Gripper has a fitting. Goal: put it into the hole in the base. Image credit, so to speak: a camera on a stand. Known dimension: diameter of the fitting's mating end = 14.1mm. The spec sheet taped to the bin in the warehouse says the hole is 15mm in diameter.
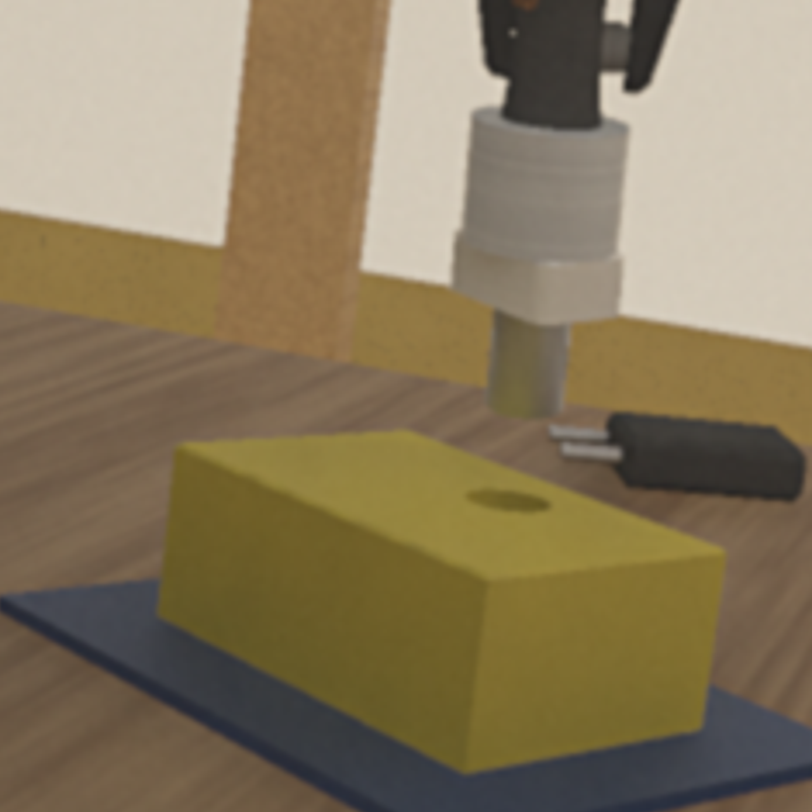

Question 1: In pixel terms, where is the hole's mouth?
[508, 500]
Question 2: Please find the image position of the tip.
[523, 408]
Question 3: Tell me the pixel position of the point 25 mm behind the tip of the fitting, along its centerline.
[536, 274]
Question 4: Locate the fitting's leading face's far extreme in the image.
[524, 397]
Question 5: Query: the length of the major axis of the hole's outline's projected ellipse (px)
88
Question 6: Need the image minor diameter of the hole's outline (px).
20
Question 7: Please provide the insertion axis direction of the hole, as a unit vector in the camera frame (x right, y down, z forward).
[-0.13, 0.97, 0.18]
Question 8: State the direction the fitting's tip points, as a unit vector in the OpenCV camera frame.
[-0.10, 0.96, 0.28]
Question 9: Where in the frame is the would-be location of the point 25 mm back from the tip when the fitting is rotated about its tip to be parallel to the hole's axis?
[541, 271]
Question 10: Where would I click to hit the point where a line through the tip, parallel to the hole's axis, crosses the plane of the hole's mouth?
[516, 467]
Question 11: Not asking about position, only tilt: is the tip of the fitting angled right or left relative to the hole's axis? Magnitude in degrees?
2° right
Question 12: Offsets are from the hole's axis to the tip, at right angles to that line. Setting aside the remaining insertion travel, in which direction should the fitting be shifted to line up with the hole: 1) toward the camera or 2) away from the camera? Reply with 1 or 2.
1
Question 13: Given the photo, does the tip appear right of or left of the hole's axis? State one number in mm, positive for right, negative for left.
0.6
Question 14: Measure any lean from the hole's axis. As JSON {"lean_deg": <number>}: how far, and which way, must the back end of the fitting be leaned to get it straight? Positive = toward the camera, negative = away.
{"lean_deg": -6}
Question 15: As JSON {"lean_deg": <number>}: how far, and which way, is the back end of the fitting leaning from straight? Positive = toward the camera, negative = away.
{"lean_deg": 6}
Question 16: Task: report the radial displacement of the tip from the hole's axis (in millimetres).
26.7
